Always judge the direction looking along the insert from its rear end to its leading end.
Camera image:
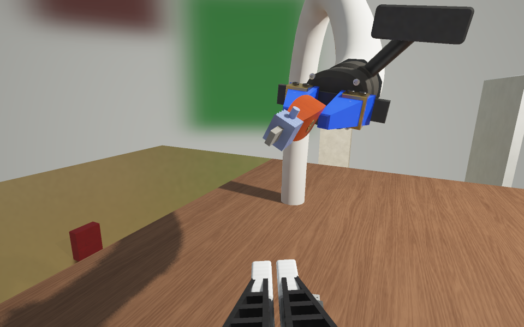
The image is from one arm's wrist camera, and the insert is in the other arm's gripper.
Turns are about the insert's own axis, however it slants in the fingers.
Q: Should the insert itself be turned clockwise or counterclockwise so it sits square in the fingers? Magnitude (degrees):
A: 22 deg clockwise
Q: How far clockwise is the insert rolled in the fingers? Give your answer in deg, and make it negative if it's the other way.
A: -22
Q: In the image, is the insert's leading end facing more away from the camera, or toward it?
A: toward
